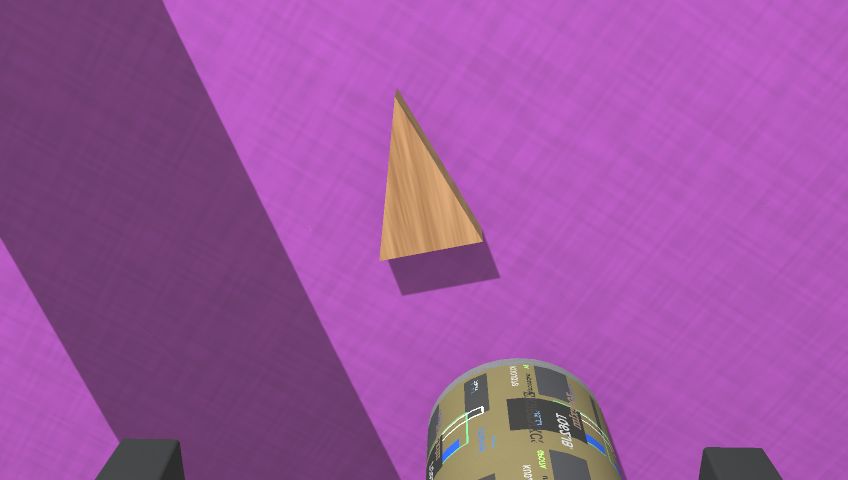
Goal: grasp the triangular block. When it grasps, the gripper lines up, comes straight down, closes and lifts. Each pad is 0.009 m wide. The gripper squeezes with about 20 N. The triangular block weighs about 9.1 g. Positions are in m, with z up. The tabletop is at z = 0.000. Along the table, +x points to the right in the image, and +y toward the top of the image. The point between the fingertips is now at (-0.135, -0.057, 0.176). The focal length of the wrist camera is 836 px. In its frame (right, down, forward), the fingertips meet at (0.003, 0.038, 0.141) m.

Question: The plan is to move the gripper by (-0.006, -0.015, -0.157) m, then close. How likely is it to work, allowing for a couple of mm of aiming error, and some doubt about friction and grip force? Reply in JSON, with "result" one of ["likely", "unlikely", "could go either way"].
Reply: {"result": "unlikely"}
